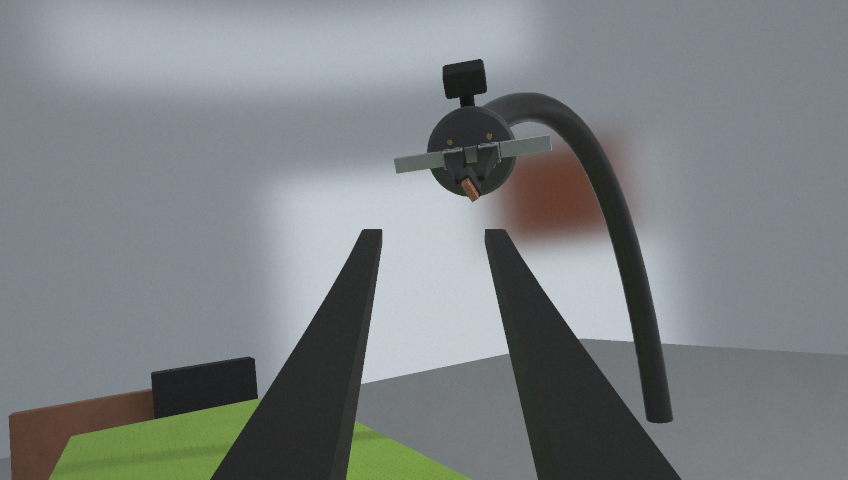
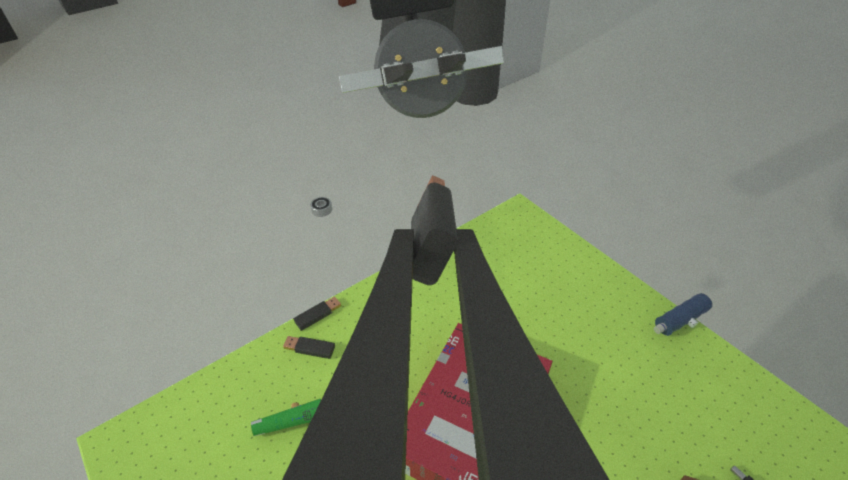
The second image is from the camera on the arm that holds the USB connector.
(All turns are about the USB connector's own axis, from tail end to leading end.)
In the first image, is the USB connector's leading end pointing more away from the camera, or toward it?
Toward
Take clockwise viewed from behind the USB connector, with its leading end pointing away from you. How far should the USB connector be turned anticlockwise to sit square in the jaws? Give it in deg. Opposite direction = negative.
24
